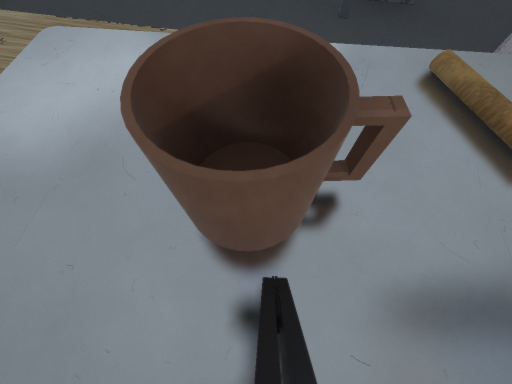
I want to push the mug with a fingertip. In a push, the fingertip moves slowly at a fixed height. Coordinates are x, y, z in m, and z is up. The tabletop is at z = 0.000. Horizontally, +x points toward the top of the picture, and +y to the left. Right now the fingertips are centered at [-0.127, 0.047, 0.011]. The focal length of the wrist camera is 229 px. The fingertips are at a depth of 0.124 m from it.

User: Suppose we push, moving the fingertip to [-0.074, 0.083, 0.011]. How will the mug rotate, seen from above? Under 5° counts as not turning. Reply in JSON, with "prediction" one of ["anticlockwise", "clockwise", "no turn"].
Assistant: {"prediction": "clockwise"}
